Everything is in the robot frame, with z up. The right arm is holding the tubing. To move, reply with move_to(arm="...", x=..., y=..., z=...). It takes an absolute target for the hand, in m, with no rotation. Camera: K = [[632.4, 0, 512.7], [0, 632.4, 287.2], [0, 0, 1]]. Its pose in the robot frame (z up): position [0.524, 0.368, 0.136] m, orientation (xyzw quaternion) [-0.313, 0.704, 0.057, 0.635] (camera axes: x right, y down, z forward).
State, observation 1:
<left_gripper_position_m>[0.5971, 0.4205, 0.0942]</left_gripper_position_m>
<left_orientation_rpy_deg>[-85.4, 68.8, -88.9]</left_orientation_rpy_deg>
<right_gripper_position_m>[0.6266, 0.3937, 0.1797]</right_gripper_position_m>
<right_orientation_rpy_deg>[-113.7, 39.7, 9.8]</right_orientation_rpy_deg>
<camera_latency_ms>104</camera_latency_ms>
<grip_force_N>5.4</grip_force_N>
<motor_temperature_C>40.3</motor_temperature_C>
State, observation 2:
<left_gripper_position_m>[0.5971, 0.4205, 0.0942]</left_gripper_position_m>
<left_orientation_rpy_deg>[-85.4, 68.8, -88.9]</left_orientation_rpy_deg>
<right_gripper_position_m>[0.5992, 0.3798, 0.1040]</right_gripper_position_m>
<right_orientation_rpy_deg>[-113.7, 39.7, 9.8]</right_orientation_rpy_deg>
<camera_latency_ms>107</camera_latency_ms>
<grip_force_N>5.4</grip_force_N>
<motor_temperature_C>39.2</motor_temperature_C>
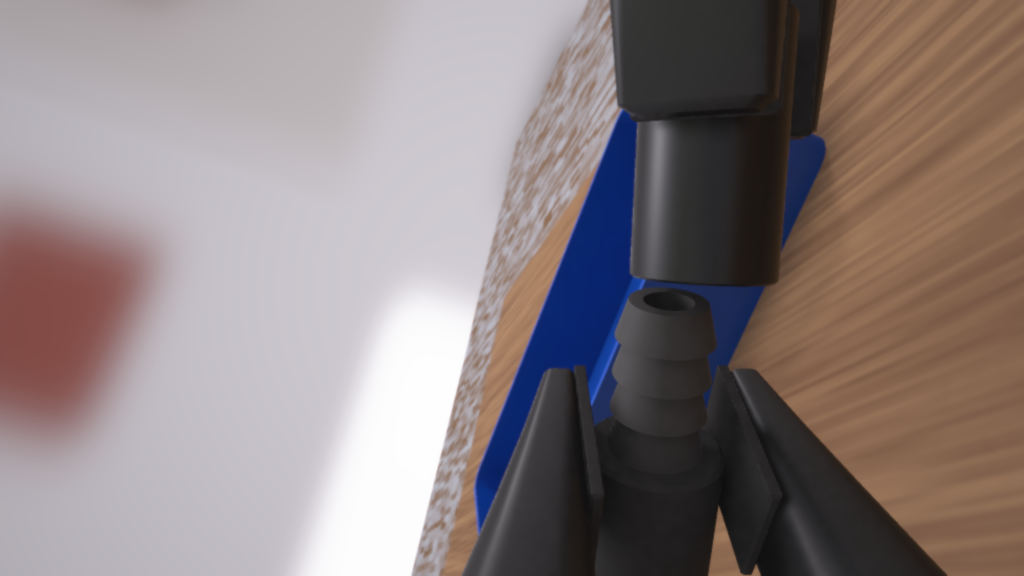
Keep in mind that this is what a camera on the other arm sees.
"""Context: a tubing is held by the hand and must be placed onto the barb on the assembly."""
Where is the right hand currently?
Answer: [0.5992, 0.3798, 0.1040]
